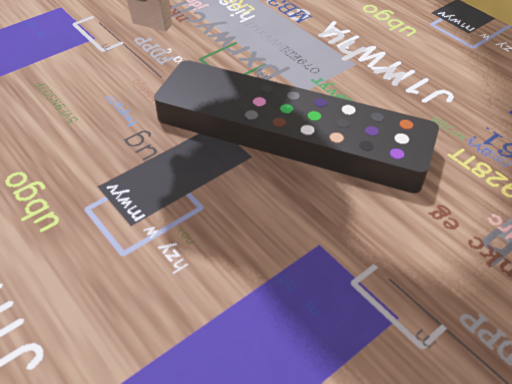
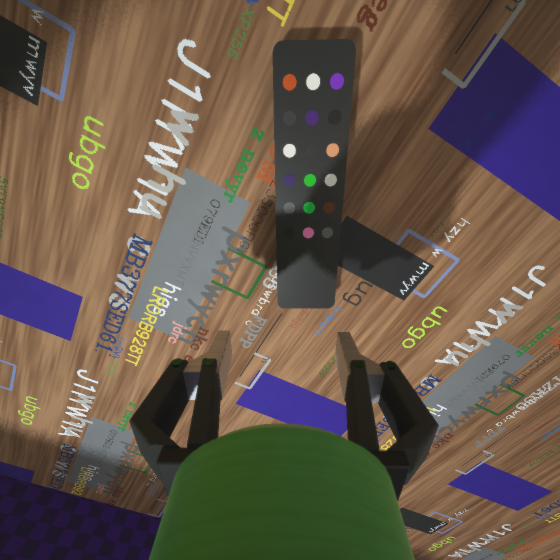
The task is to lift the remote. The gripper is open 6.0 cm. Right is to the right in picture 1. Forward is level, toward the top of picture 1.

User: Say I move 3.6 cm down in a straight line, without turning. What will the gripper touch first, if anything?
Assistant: Nothing
